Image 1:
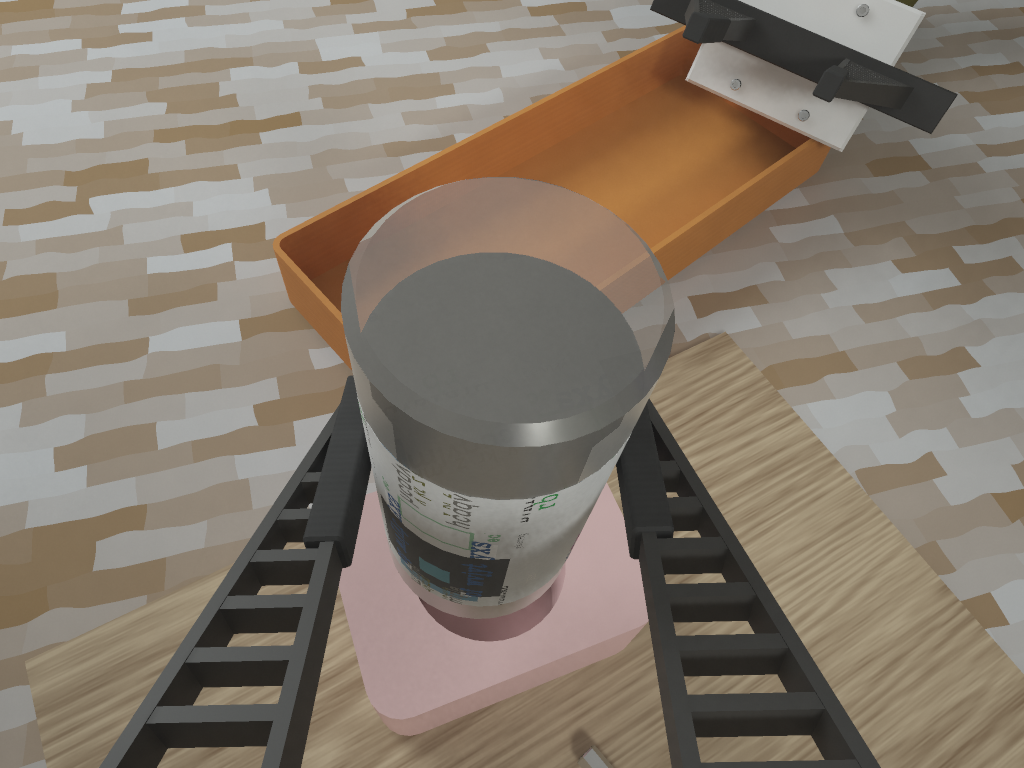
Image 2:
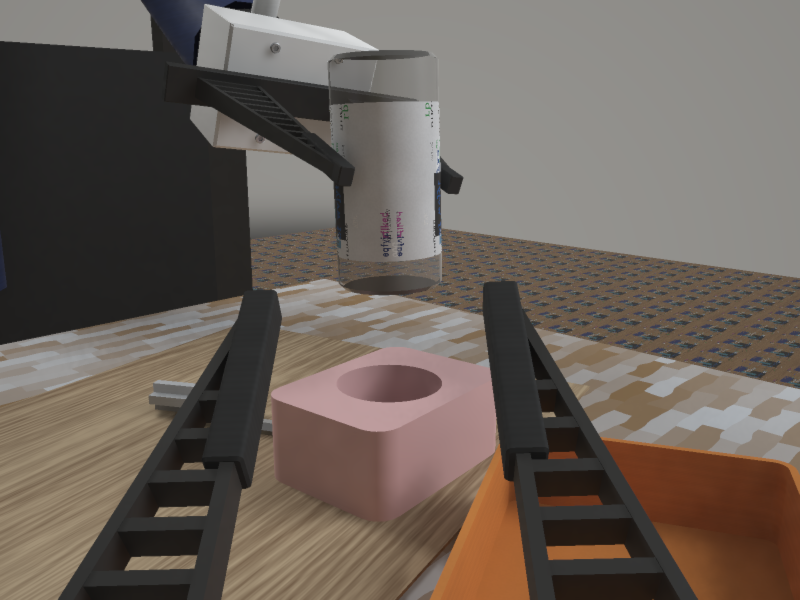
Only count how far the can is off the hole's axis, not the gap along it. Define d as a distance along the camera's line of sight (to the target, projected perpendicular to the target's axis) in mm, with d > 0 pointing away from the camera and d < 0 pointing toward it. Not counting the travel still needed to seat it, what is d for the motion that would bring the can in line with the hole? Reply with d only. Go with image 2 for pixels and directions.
-7

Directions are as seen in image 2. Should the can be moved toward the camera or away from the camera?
toward the camera

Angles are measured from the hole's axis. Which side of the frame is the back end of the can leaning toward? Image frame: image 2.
Left

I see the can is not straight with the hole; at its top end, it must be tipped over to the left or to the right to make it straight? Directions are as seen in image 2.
It must be tipped to the right.

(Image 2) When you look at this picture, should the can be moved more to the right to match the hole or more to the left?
left

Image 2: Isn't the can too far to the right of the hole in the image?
Yes

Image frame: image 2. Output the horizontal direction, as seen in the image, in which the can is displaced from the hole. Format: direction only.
right
